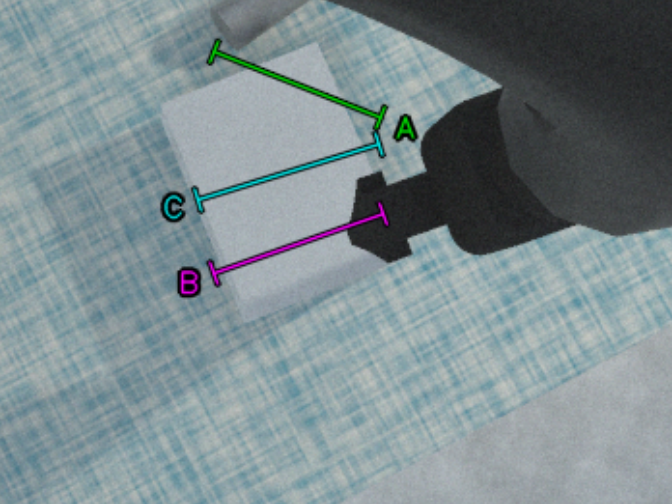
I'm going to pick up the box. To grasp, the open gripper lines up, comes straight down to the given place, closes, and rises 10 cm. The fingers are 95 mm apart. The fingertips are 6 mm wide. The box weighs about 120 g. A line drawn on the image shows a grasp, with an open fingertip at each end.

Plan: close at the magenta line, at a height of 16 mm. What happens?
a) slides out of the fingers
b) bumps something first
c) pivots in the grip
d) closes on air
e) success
e
